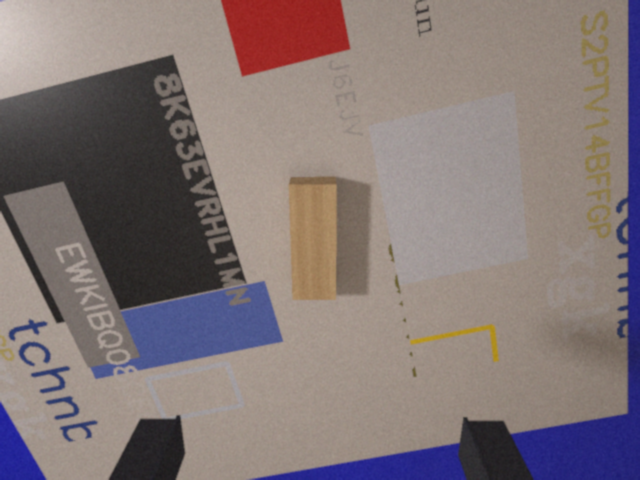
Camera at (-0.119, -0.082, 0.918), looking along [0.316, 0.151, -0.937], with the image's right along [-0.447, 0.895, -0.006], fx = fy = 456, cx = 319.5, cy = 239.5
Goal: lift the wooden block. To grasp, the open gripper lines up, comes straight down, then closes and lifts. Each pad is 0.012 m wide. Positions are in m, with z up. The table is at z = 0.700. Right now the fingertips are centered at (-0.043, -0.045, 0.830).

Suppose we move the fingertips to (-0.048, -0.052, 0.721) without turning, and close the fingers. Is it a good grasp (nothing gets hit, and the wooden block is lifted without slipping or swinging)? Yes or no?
No

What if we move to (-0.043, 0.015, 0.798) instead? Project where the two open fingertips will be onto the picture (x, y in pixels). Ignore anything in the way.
(380, 426) and (586, 427)

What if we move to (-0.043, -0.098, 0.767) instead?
(94, 248) and (284, 249)

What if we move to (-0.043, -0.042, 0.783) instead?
(229, 334) and (428, 335)

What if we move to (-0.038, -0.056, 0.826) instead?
(141, 422) and (408, 423)

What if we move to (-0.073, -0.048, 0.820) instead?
(226, 316) and (505, 317)

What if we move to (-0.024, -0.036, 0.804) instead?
(212, 425) and (428, 426)
